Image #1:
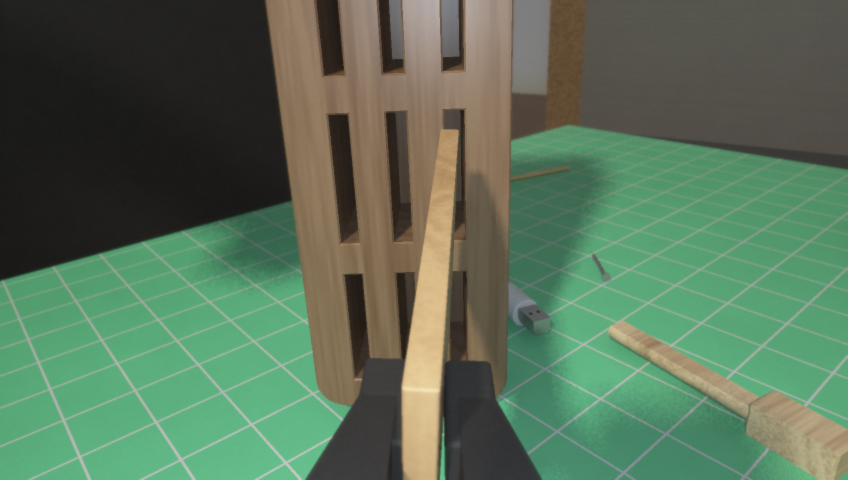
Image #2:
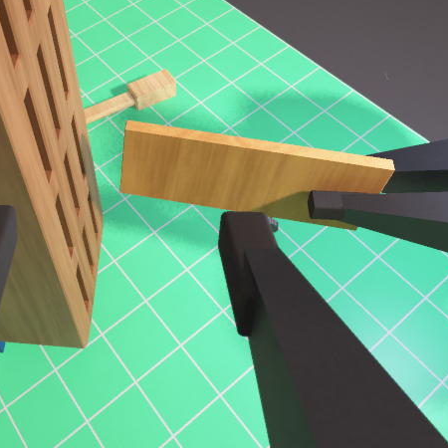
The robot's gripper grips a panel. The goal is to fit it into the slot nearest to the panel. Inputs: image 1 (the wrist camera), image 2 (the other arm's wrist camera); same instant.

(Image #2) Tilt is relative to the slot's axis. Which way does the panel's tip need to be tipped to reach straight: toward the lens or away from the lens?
Away from the lens, by 3.3°.
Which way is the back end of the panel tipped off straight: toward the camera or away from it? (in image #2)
The back end is tipped away from the camera.
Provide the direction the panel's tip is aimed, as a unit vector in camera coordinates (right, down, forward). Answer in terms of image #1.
[0.08, -0.49, 0.87]
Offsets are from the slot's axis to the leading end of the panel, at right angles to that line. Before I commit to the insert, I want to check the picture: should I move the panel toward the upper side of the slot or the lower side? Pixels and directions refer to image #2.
Move it toward the upper side in the picture.
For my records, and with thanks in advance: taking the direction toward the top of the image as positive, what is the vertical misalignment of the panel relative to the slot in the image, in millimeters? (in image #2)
-2.3 mm
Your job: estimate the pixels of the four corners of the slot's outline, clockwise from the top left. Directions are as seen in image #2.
(73, 111), (86, 173), (84, 185), (71, 123)
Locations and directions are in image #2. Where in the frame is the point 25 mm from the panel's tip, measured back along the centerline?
(191, 169)
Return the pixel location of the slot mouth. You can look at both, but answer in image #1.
(455, 178)
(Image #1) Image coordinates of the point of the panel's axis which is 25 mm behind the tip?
(442, 247)
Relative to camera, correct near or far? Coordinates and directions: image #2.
Far
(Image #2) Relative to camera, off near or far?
Near
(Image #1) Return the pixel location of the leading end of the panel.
(447, 198)
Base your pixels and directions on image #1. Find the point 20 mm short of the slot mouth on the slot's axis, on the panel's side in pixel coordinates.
(458, 202)
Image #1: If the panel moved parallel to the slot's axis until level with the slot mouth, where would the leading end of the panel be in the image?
(446, 179)
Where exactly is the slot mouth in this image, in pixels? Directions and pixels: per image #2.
(79, 150)
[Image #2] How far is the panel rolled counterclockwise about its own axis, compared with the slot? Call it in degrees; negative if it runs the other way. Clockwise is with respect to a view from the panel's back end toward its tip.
-3.2
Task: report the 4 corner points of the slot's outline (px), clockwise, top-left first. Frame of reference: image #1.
(444, 110), (464, 110), (466, 240), (447, 241)
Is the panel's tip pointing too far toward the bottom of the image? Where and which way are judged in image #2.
No
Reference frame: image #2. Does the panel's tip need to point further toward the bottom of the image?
Yes
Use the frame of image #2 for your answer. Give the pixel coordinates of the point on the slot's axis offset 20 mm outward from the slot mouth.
(133, 152)
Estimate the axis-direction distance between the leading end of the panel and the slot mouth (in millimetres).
16.2 mm
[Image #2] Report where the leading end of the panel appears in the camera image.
(122, 158)
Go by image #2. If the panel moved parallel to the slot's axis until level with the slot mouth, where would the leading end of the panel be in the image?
(78, 156)
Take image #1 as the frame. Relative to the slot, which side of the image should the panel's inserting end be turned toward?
Left
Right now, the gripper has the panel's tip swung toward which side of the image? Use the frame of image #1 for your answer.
Right
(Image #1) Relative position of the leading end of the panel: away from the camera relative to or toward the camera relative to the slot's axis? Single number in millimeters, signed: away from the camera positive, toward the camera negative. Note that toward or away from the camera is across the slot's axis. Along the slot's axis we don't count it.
0.1
